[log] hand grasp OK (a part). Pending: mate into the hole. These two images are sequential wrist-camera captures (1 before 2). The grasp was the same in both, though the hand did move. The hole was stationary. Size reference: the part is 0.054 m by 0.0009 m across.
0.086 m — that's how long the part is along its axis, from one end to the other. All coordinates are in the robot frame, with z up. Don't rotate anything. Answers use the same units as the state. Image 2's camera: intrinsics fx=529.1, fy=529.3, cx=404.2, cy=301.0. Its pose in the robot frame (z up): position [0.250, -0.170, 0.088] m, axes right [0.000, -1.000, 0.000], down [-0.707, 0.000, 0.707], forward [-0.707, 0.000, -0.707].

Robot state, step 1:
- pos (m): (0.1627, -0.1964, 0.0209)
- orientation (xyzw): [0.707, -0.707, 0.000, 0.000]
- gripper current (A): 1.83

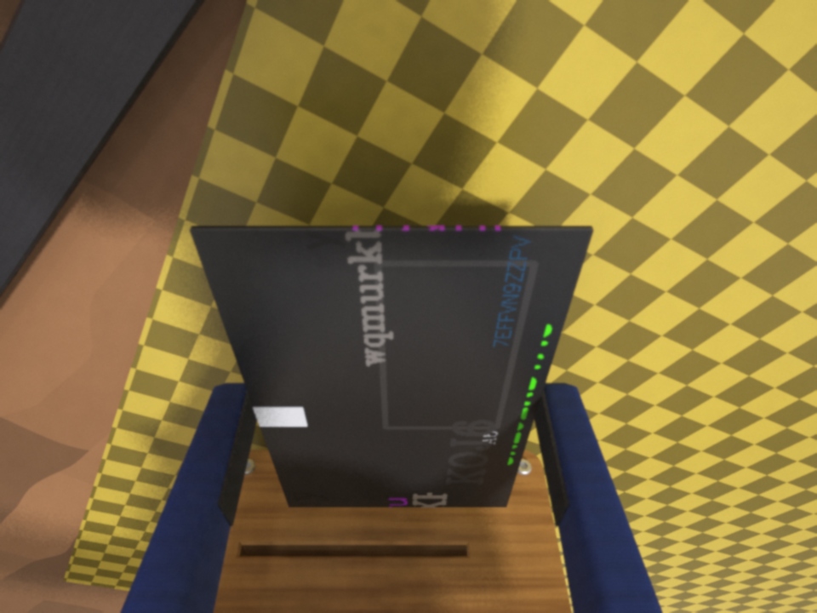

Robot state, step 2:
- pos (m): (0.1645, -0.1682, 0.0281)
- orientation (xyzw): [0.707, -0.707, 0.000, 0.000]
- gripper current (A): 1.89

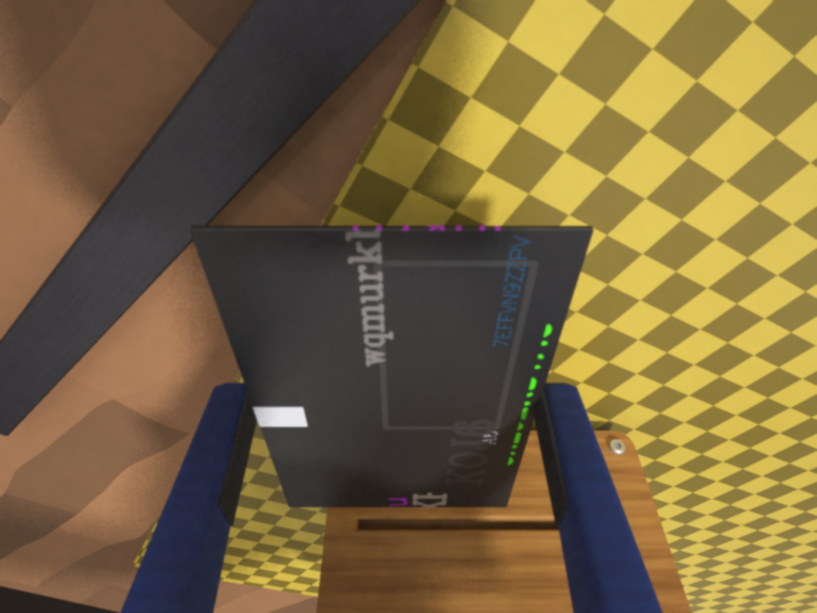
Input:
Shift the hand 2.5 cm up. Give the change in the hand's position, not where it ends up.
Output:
(0.0000, 0.0000, 0.0250)

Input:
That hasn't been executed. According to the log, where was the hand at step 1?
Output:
(0.1627, -0.1964, 0.0209)

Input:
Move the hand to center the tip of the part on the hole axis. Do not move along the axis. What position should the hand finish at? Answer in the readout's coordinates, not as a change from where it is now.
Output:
(0.1645, -0.1856, 0.0291)

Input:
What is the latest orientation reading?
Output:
[0.707, -0.707, 0.000, 0.000]
